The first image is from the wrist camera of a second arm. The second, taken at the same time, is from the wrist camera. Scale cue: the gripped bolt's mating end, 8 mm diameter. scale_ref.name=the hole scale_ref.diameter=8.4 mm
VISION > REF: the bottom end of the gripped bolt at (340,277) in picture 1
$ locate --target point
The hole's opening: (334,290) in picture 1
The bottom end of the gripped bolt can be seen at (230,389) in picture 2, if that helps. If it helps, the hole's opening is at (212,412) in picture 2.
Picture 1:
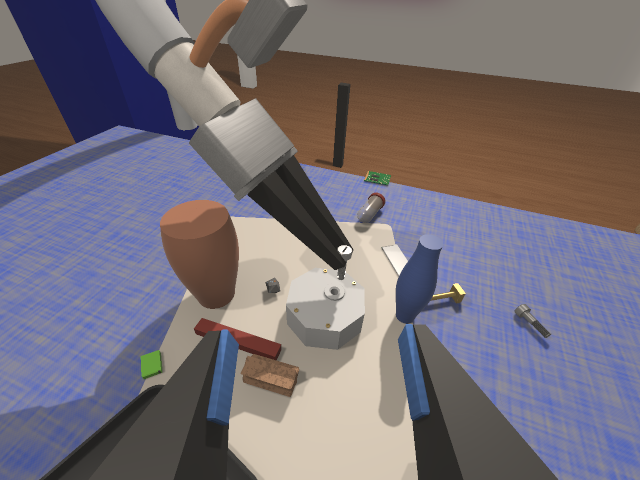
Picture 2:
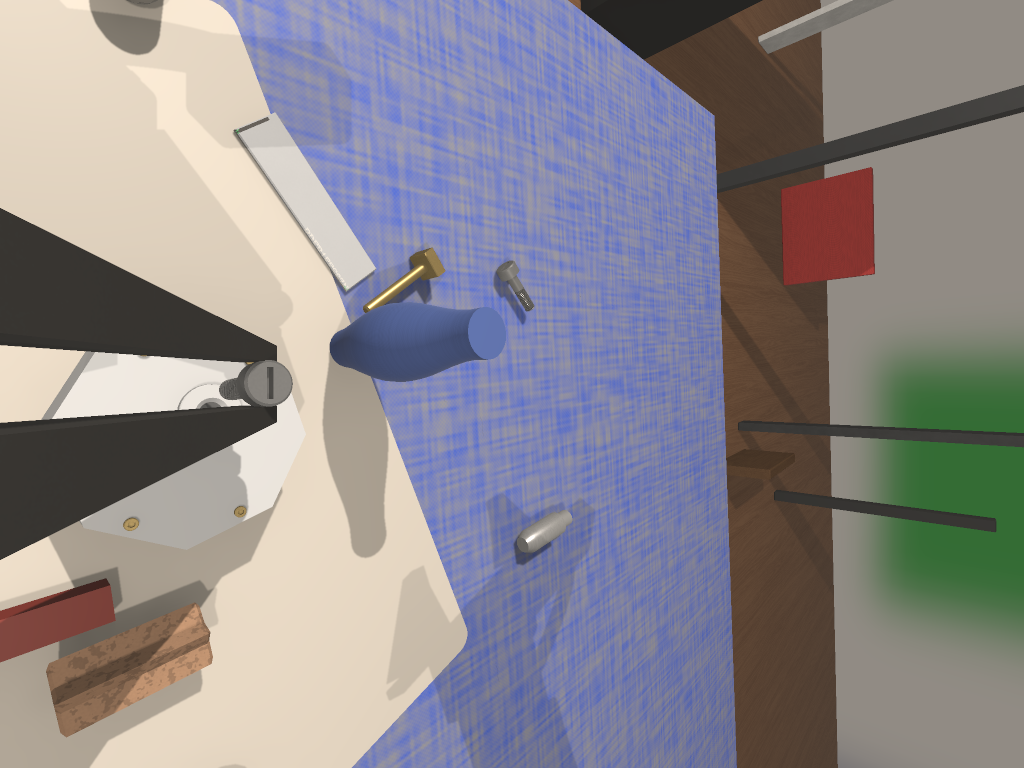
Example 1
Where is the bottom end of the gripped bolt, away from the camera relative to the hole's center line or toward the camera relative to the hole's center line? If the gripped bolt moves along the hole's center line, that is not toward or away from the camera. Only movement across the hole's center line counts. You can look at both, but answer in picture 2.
away
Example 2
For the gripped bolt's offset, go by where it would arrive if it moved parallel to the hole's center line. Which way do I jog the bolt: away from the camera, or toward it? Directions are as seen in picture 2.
toward
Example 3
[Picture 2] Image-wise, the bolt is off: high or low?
High
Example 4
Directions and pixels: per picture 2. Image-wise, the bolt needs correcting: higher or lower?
Lower
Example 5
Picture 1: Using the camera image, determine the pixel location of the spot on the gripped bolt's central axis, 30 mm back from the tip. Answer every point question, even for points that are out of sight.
(343,256)
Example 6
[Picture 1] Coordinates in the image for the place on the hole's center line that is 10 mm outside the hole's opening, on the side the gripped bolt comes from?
(335,284)
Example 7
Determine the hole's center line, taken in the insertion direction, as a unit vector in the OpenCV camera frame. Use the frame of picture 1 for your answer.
[-0.03, 0.75, 0.66]
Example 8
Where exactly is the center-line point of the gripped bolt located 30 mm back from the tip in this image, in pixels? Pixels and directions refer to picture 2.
(260,384)
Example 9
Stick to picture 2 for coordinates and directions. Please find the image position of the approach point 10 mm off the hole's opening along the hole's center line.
(220,413)
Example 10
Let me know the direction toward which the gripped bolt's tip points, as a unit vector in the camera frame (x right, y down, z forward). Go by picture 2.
[-0.73, 0.07, 0.69]
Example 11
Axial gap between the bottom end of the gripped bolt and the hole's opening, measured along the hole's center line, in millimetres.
13 mm
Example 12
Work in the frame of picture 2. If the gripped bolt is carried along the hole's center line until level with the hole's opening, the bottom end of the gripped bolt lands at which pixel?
(219,389)
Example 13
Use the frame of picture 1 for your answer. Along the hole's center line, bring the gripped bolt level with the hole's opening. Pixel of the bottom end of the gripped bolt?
(339,285)
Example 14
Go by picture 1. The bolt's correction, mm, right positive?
-5 mm
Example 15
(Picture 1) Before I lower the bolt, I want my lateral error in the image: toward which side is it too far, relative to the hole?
The right.
